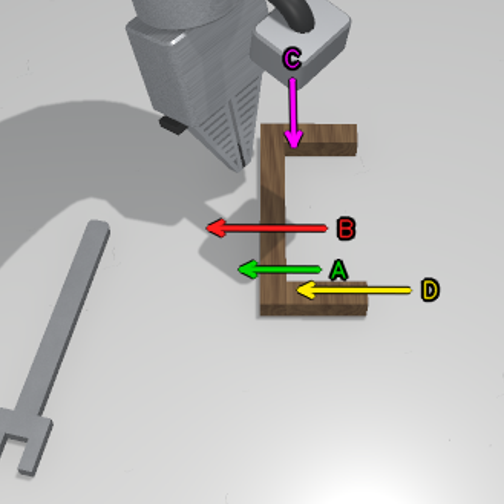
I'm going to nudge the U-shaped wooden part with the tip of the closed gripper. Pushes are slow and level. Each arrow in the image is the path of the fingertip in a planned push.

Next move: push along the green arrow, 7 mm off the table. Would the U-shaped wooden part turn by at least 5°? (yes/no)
yes
